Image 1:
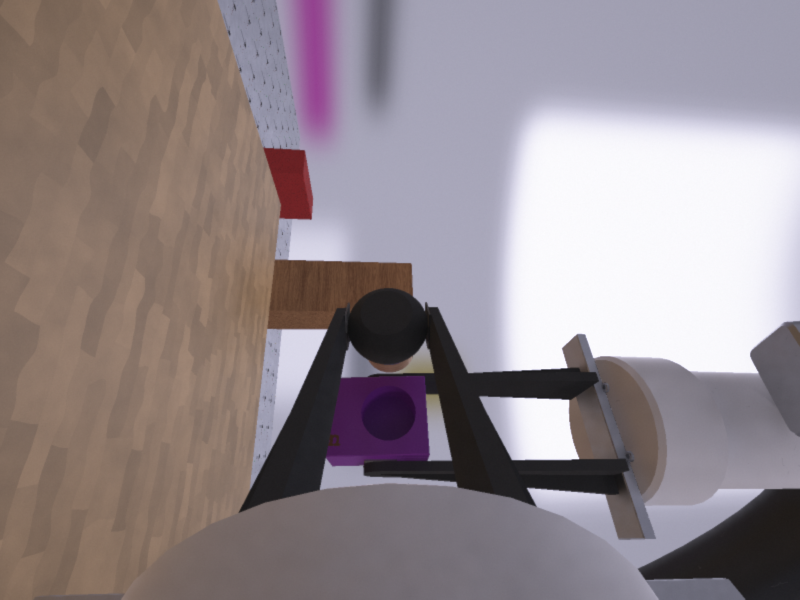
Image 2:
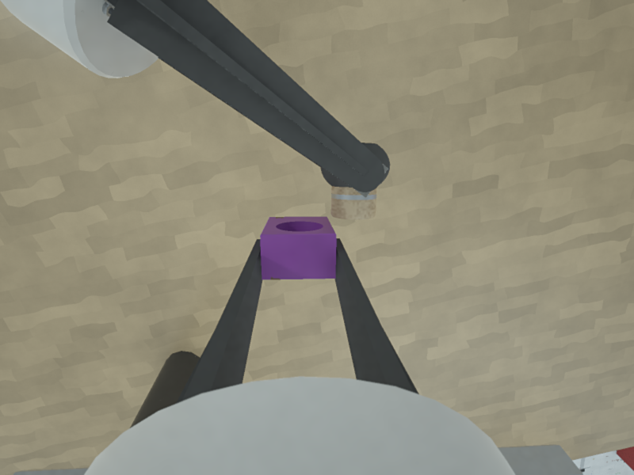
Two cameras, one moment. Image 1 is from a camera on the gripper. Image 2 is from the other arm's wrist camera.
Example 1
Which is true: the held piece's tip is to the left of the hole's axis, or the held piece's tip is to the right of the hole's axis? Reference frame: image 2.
Right
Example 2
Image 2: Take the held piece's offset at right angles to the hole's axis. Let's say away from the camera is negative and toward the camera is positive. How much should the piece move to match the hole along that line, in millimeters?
+1.6 mm
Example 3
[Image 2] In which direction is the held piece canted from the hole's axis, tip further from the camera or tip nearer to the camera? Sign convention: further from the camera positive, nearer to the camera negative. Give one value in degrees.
-2
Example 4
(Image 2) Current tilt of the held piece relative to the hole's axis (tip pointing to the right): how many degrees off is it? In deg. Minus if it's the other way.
0
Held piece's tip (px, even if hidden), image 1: (390, 351)
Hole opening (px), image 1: (388, 412)
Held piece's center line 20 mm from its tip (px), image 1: (388, 331)
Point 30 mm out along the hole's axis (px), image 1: (387, 388)
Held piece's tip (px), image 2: (353, 216)
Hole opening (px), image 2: (299, 226)
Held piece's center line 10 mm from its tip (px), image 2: (353, 197)
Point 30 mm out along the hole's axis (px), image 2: (299, 168)
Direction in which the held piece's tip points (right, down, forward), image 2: [-0.01, 0.98, 0.21]
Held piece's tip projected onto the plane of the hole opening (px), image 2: (352, 226)
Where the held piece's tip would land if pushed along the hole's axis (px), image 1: (390, 355)
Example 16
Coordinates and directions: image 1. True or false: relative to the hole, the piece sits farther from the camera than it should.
True
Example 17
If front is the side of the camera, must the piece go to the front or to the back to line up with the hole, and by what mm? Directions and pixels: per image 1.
To the front, 28.0 mm.
